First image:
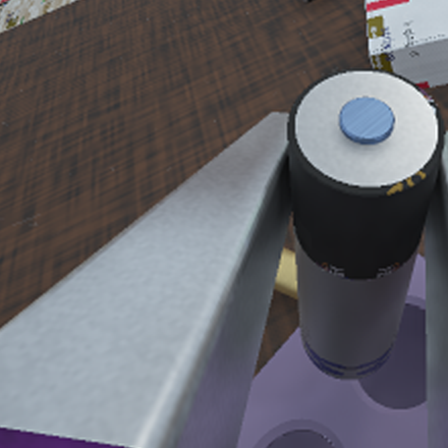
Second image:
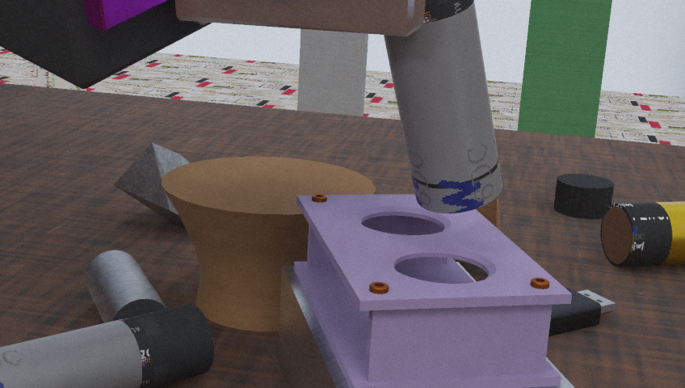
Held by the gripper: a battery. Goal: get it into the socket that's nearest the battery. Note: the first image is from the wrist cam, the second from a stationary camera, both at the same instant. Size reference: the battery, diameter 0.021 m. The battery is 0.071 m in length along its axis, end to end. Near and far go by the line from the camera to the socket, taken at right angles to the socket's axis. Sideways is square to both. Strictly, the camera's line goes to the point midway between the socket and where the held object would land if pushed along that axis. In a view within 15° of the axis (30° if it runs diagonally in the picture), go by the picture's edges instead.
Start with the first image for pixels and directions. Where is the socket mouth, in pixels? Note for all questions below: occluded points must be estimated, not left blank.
[399, 350]

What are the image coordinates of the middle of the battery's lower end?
[348, 325]

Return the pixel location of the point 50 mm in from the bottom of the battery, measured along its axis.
[359, 203]

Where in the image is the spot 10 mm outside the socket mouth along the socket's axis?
[389, 329]

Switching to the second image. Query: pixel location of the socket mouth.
[441, 263]

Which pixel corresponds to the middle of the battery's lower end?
[459, 192]

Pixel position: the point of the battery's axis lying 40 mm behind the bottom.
[431, 37]

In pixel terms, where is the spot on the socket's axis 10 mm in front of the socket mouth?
[445, 224]

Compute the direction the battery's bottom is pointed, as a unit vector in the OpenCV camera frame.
[0.20, 0.87, 0.46]

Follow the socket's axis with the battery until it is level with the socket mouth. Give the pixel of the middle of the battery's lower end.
[453, 254]

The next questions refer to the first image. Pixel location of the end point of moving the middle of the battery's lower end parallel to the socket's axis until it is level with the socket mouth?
[367, 358]

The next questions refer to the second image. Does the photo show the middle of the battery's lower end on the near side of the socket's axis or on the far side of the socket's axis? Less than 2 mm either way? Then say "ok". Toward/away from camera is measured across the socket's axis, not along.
far side

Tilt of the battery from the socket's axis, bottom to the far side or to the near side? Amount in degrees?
far side, 13°

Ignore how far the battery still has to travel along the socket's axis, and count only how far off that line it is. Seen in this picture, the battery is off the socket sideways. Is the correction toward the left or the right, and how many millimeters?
Toward the left, 3 mm

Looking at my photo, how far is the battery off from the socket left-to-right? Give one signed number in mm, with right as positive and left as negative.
+3 mm
